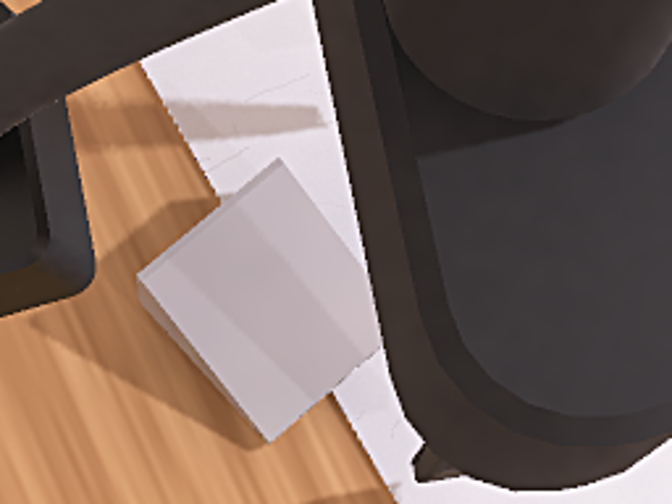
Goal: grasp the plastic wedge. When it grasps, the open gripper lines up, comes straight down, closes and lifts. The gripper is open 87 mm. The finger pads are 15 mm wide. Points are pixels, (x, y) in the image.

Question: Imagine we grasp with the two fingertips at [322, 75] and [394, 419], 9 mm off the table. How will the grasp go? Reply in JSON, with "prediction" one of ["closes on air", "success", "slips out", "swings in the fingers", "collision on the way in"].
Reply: {"prediction": "slips out"}
